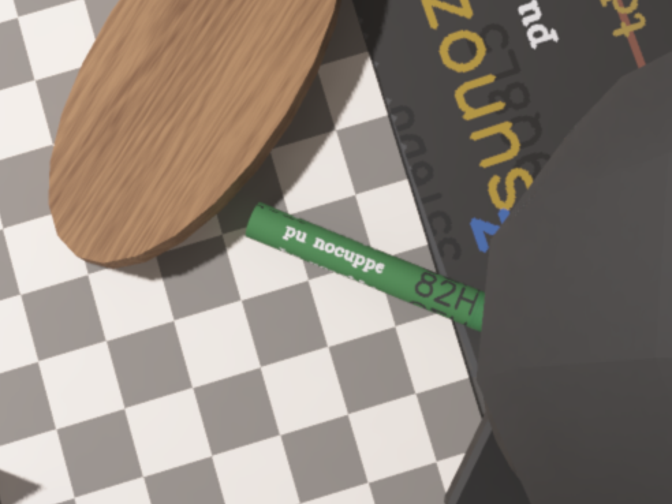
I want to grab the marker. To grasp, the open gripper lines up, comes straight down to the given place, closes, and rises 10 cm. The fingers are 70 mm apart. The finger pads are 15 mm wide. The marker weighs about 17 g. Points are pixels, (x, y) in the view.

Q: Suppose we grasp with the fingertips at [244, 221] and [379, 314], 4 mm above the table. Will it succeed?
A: No.
